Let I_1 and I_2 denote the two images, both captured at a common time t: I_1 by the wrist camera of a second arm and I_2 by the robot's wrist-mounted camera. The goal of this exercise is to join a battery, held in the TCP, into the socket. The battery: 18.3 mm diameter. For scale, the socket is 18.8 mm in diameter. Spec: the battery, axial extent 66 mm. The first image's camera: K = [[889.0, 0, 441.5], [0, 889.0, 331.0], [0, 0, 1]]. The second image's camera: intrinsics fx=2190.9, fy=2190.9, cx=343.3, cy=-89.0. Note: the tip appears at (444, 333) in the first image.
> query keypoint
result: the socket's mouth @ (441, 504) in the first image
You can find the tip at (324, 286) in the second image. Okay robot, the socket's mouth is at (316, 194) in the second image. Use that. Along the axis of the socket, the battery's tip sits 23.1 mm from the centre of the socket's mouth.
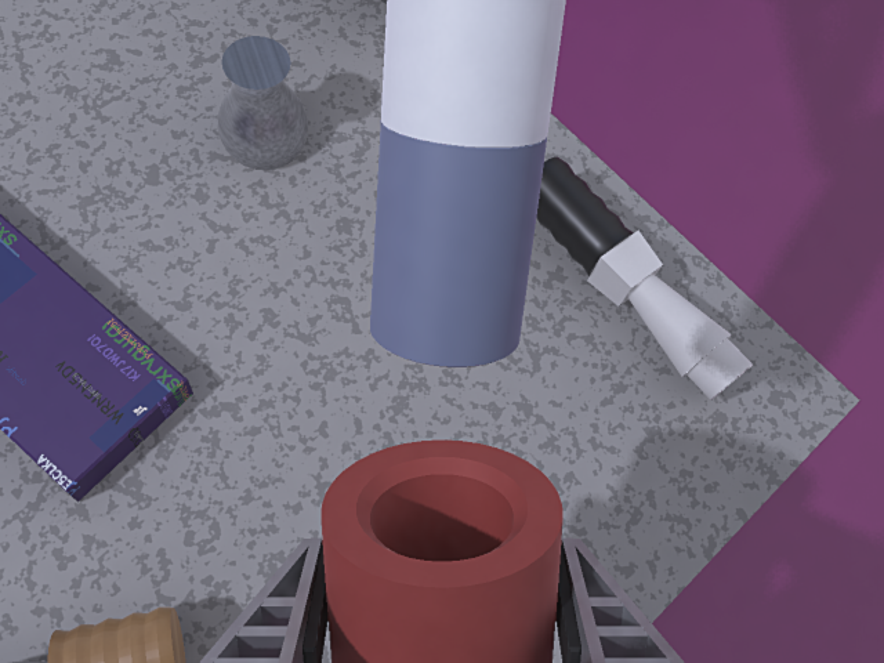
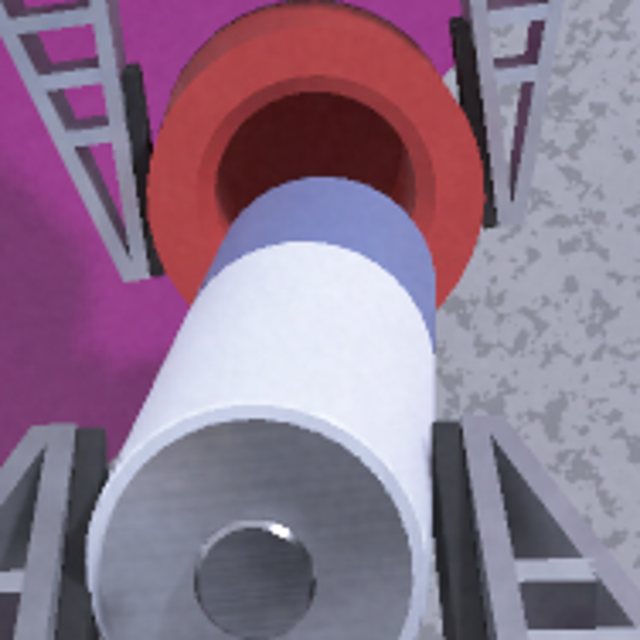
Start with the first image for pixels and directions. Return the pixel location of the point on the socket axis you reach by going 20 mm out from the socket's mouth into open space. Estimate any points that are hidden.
(441, 368)
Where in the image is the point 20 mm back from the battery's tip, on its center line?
(459, 174)
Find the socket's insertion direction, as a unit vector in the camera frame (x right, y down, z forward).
[0.00, 0.90, 0.43]
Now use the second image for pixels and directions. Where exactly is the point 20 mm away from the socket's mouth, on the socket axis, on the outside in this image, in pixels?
(322, 239)
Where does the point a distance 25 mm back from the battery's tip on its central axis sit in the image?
(305, 368)
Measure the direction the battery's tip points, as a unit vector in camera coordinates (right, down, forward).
[0.05, -0.06, 1.00]
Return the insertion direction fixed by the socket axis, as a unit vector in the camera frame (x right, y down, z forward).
[-0.04, -0.06, 1.00]
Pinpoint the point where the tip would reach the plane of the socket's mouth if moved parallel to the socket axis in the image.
(317, 229)
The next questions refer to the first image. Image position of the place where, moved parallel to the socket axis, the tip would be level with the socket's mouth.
(444, 490)
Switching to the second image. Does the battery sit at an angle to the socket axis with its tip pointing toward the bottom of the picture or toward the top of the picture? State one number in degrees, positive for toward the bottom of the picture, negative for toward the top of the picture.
0
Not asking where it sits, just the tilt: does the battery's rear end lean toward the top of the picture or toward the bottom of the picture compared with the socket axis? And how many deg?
0°
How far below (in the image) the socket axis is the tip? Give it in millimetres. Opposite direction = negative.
3
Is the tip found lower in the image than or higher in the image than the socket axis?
lower
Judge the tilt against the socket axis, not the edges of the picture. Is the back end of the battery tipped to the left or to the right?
left
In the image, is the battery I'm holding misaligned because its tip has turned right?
Yes
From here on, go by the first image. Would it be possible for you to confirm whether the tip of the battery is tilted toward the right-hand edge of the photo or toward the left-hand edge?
It is tilted toward the left-hand edge.
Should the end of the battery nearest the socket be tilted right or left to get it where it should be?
right
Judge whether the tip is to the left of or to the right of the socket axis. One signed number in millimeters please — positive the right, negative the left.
0
